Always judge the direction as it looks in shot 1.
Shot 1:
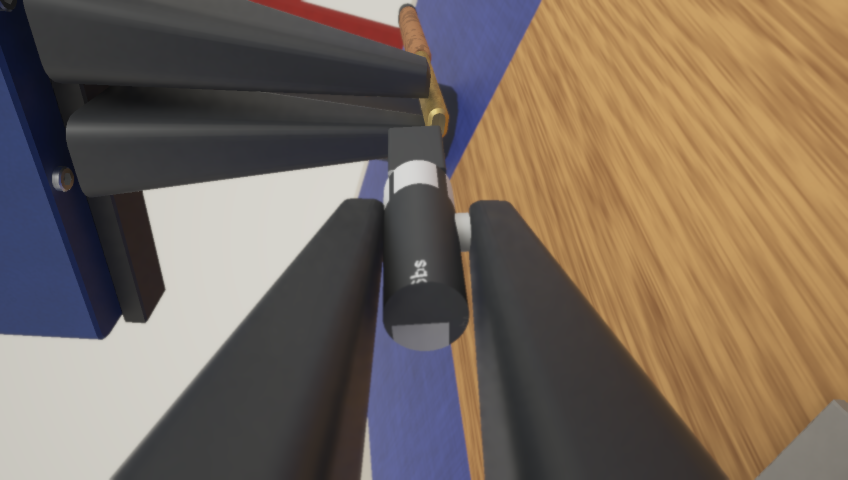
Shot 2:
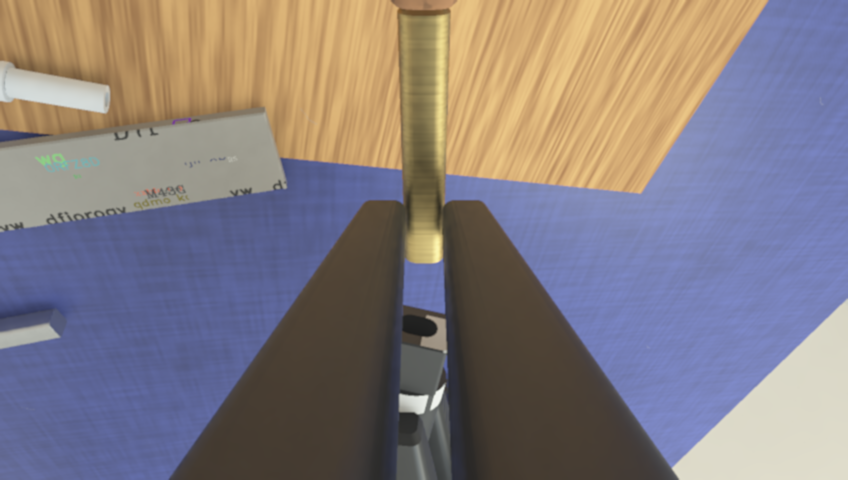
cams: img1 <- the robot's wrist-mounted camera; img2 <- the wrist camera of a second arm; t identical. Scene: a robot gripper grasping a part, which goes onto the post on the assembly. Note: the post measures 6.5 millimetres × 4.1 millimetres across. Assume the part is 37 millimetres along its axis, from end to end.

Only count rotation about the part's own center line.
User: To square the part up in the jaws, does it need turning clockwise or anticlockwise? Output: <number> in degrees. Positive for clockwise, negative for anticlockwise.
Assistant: 2

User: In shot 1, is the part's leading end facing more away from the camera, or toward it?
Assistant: away
